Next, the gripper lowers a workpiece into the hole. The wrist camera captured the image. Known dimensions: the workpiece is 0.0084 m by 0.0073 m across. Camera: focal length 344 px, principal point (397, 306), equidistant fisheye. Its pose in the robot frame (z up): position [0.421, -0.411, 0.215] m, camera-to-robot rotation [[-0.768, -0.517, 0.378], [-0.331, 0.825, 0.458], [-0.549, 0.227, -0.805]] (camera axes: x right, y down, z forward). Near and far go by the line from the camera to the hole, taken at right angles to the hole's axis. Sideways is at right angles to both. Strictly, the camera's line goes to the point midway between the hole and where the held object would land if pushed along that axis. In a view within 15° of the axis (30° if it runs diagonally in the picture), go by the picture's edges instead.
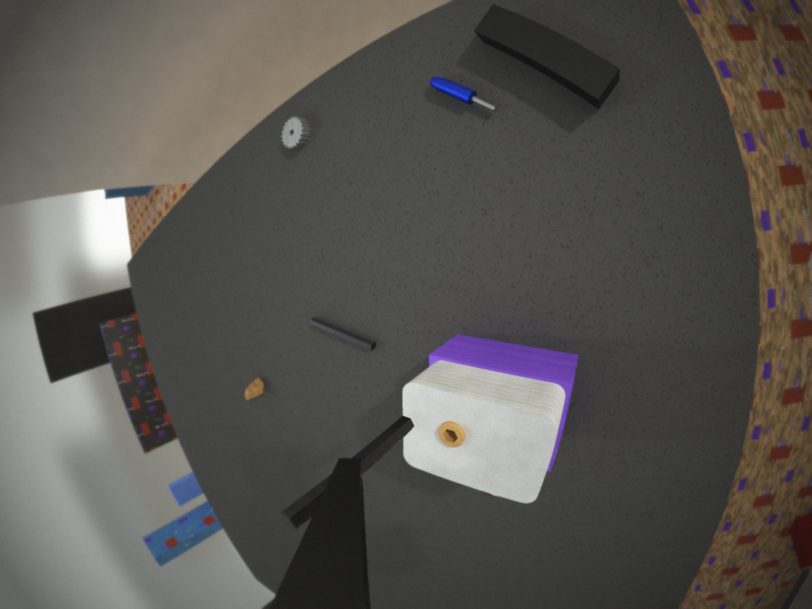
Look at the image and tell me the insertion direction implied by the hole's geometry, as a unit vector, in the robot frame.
[0.00, 0.00, -1.00]

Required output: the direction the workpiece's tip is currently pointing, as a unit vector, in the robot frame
[0.00, 0.00, -1.00]

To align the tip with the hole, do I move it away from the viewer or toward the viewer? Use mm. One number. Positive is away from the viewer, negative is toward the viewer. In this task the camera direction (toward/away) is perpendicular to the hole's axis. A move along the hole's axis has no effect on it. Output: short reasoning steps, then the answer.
Tip at (407, 422), hole at (450, 436)
Gap along the axis ≈ 23.7 mm
Pushed straight in, it lands at (431, 400)
Its miss has a component of 14.0 px toward the viewer
Scale that way ≈ 1.46 px/mm
Offset = 14.0 / 1.46 = 9.6 mm
Answer: 9.6

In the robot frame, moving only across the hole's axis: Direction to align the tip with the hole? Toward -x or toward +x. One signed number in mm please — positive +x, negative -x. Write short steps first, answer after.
Move to the right ≈ 19.8 mm, along [-0.99, 0.14, 0.00]
Move away from the viewer ≈ 9.6 mm, along [0.14, 0.99, 0.00]
x: 19.8 × -0.99 + 9.6 × 0.14 = -18.3 mm
Answer: -18.3

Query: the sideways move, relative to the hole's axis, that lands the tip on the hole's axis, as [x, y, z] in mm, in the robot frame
[-18.3, 12.3, 0.0]

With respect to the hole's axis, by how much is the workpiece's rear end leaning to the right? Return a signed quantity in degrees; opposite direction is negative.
0
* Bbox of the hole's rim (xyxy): [443, 429, 457, 442]
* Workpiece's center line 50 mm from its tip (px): (333, 485)
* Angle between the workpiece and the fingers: 34°
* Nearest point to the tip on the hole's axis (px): (428, 461)
